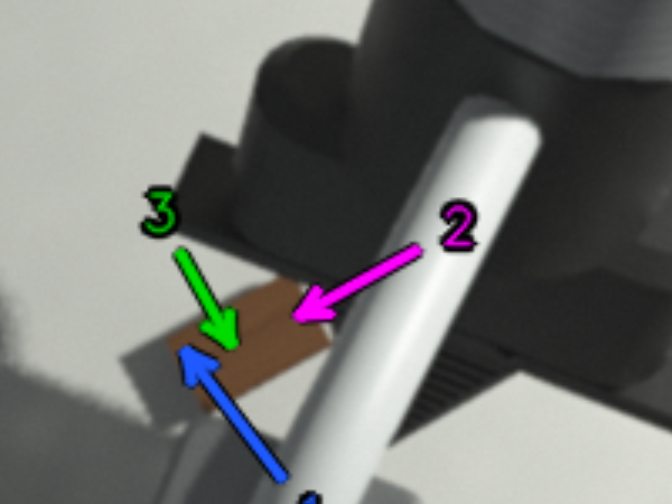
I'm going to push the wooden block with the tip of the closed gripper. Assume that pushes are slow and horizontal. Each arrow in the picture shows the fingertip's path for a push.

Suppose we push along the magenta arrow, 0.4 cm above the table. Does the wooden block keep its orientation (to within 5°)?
Yes
